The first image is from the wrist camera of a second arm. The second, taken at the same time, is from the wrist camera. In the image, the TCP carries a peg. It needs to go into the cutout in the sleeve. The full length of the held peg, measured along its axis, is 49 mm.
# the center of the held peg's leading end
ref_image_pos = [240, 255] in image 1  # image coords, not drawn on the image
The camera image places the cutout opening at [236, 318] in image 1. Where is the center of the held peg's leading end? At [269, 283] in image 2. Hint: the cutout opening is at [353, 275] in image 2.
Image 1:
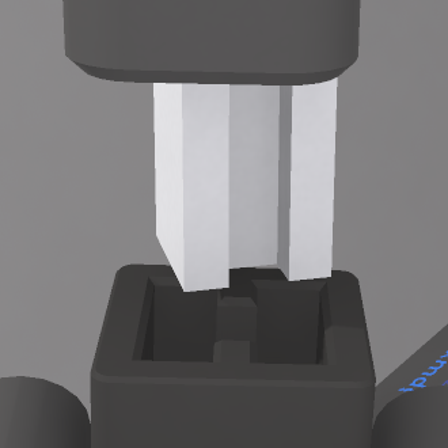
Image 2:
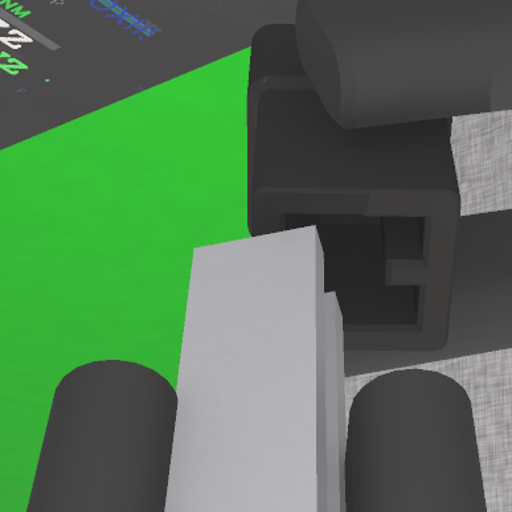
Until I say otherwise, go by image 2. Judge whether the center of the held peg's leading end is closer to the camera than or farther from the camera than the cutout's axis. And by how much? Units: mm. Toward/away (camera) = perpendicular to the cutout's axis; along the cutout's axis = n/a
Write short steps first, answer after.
Image 2: leading end at [269, 283], cutout at [353, 275]
Image 1: leading end at [240, 255], cutout at [236, 318]
Let g be the gap along the axis, d the offset away from image 2's camera, and s the offset to the right in image 2
s ≈ -9.8 mm
In image 2 it looks 0.5 mm out along the axis: 0.61 g + 0.79 d + 0.04 s = 0.5
In image 1 it looks 6.1 mm out along the axis: 0.9 g - 0.01 d - 0.44 s = 6.1
Solving: g = 2.0 mm, d = -0.4 mm
So: Closer, 0.4 mm
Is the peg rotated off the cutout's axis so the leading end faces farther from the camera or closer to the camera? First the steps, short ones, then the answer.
If it were straight, the peg would be seen about 38° from end-on
It's seen about 40° from end-on
Its back end leans 40 - 38 = 2° farther from the camera, so its leading end points closer to the camera
So: Closer
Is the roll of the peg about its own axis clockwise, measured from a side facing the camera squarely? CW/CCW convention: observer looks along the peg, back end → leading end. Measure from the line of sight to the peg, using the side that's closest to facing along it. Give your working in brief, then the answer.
Across its leading end, its midline runs from [211, 294] to [329, 272]
Square to the camera, that would run from [208, 281] to [330, 285]
So it's rolled about 16° counterclockwise
So: No
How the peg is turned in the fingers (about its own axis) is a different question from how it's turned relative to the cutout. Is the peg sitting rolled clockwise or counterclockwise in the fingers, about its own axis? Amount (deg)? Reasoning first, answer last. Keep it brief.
Across its leading end, its midline runs from [211, 294] to [329, 272]
Square in the fingers, that would run from [208, 281] to [330, 285]
So it's rolled about 16° counterclockwise
So: Counterclockwise, 16°
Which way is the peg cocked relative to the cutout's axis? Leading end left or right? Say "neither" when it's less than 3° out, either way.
neither
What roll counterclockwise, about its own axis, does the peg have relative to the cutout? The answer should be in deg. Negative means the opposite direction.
15
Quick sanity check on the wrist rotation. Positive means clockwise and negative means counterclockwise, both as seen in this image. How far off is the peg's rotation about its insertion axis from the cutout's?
-15°
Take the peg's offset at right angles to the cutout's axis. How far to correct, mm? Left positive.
-9.8 mm
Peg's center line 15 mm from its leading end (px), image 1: [241, 109]
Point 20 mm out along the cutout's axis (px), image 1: [244, 109]
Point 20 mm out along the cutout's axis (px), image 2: [359, 392]
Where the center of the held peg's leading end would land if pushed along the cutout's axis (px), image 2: [270, 272]
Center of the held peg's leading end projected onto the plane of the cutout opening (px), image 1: [240, 274]
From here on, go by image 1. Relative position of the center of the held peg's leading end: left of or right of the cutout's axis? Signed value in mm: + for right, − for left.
0.2
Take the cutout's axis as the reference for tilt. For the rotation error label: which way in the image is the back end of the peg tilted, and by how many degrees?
Left, 2°
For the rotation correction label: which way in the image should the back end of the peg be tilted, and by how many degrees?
Right, 2°
